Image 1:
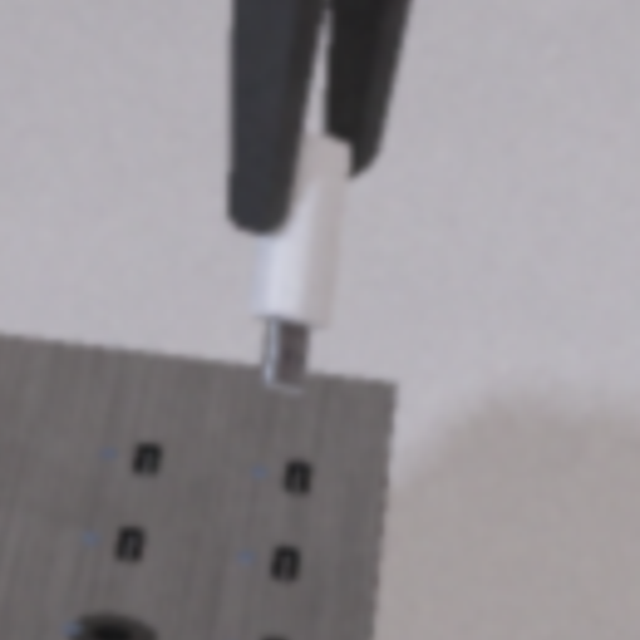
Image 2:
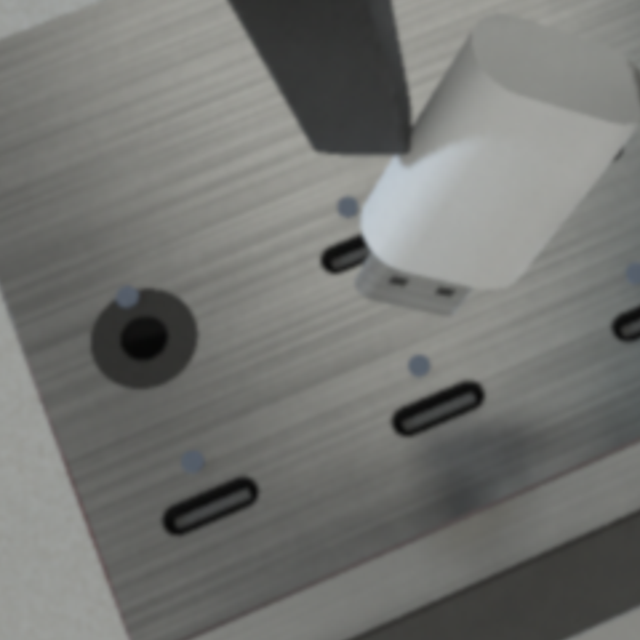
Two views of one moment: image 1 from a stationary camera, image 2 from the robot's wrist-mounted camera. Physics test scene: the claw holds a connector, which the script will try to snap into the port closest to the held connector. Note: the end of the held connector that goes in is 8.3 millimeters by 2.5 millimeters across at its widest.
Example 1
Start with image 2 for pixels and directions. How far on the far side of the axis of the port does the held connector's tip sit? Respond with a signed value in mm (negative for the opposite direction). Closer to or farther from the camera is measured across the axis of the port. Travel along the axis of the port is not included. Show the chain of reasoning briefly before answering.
Image 2: tip at (405, 296), port at (438, 408)
Image 1: tip at (281, 388), port at (285, 563)
Let g be the gap along the axis, d the offset away from image 2's camera, and s the offset to the right in image 2
s ≈ 0.1 mm
In image 2 it looks 8.8 mm out along the axis: 0.31 g + 0.95 d = 8.8
In image 1 it looks 18.4 mm out along the axis: 0.89 g + 0.06 d + 0.45 s = 18.4
Solving: g = 20.4 mm, d = 2.6 mm
So: 2.6
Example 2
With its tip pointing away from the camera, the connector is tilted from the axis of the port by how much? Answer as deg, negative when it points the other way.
-5
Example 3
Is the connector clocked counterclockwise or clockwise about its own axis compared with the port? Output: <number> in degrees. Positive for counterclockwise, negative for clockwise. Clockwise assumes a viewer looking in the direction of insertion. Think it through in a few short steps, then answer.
Across its tip, its midline runs from (353, 284) to (455, 307)
Matched to the port, that would run from (358, 304) to (451, 288)
So it's rolled about 24° clockwise
So: -24
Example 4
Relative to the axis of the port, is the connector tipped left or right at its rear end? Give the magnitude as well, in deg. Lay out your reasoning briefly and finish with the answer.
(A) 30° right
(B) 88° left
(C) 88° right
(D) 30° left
Tip at (405, 296)
20 mm back along its center line: (516, 136)
If it were straight, that would be at (370, 177)
The difference has a component of 154.8 px right
At about 15.61 px/mm, that's 154.8 / 15.61 = 9.9 mm
Its rear end leans asin(9.9 / 20) = 30° that way, so its tip points left
So: A
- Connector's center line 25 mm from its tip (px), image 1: (307, 156)
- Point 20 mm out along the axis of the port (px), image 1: (304, 395)
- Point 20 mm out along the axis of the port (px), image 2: (414, 328)
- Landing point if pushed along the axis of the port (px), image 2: (431, 381)
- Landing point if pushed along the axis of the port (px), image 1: (262, 559)
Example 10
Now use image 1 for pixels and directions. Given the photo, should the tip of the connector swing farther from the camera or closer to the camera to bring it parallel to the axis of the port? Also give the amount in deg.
Farther, 30°
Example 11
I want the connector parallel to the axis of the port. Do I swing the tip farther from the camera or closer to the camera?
Farther
